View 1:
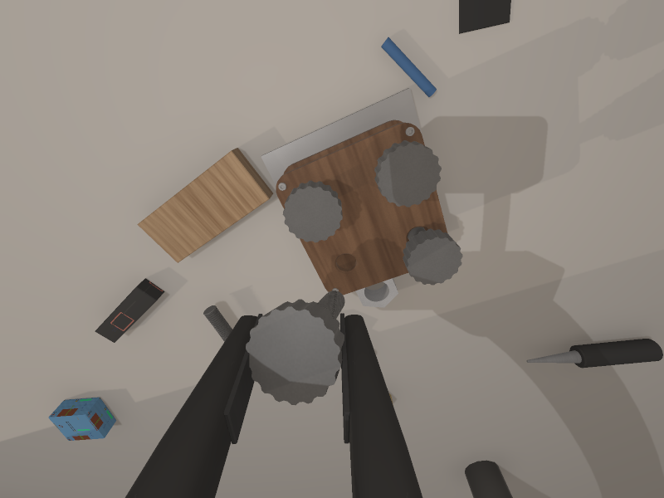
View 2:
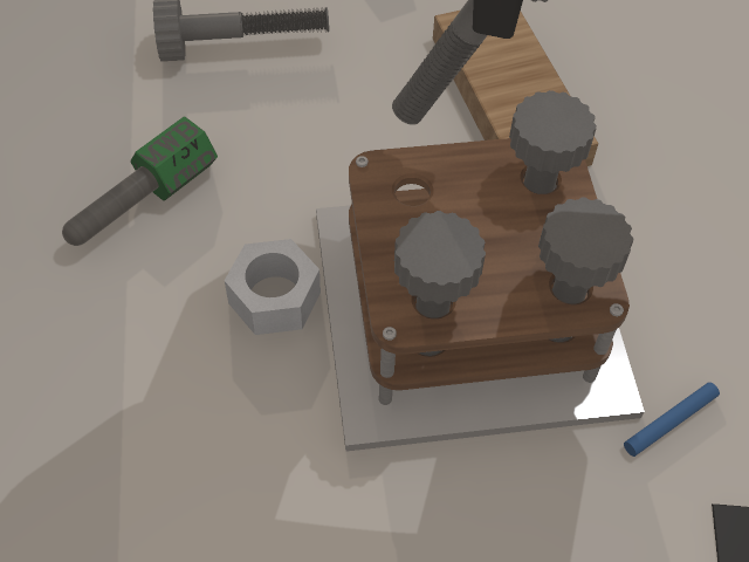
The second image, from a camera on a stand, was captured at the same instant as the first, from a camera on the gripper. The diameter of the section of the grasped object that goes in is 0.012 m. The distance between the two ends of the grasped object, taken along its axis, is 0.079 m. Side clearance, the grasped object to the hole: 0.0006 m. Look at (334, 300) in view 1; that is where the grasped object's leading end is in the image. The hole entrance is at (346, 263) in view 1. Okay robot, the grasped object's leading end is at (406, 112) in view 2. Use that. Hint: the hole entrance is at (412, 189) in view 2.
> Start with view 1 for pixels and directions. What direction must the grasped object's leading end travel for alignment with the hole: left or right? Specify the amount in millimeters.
Right, 8.2 mm
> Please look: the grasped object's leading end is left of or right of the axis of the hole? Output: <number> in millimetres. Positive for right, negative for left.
-8.2
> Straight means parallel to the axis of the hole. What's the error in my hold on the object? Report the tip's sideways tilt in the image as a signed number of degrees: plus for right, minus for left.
8°
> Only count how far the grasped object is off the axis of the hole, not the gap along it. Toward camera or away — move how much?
5.5 mm toward the camera.
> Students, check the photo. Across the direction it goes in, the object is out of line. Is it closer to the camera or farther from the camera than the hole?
Farther
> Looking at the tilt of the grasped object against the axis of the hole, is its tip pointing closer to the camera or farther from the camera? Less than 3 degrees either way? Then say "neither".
Farther
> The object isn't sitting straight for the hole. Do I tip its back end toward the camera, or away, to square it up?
Away
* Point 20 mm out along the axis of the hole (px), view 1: (348, 280)
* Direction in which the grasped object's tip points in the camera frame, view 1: [0.17, -0.03, 0.99]
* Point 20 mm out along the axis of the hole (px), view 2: (415, 154)
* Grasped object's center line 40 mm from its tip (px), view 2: (467, 31)
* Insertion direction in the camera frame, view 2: [-0.02, 0.55, 0.84]
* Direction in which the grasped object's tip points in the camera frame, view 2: [-0.47, 0.53, 0.71]
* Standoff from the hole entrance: 31.4 mm
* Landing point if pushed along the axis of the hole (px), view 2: (402, 170)
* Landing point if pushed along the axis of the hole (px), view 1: (334, 271)
